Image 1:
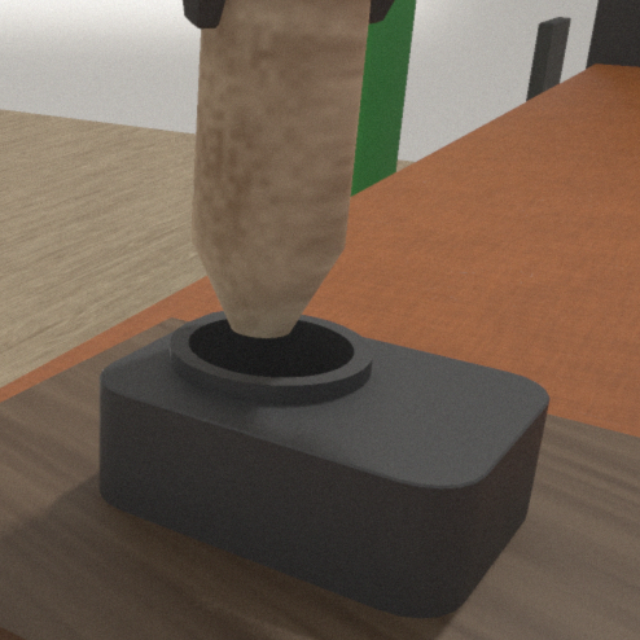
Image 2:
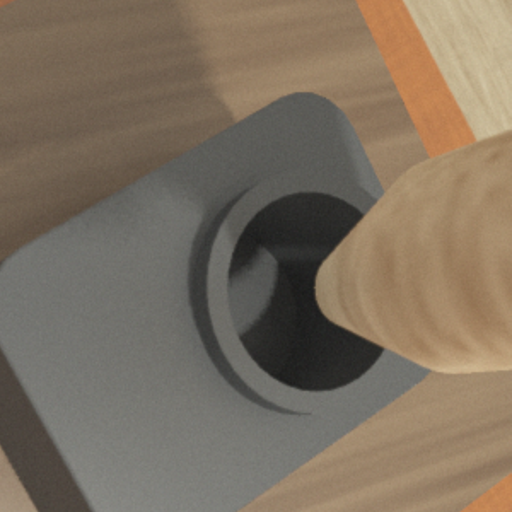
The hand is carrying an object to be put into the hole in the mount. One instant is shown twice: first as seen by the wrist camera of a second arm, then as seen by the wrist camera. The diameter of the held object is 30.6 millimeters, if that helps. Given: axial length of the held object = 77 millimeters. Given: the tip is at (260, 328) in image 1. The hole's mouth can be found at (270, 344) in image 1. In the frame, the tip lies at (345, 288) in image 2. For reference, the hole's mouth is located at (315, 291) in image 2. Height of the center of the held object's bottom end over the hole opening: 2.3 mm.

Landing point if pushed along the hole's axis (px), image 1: (260, 338)
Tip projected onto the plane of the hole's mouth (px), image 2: (334, 291)
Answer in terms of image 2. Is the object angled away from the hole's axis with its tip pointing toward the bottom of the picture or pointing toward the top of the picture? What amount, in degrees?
Up, 2 deg
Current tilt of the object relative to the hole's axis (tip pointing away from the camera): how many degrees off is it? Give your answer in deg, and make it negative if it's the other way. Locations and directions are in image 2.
-1
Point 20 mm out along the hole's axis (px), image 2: (424, 263)
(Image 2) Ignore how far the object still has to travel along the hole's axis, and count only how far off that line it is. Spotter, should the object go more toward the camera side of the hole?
Yes
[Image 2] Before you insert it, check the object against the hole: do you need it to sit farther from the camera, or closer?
Closer
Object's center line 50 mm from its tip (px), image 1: (279, 76)
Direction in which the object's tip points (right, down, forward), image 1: [-0.02, 0.93, 0.37]
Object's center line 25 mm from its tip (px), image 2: (503, 254)
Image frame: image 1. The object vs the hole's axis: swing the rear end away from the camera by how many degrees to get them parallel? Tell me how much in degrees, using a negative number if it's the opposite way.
-2
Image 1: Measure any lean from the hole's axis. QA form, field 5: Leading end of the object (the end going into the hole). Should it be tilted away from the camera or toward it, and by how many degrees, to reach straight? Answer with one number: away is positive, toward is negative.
2°
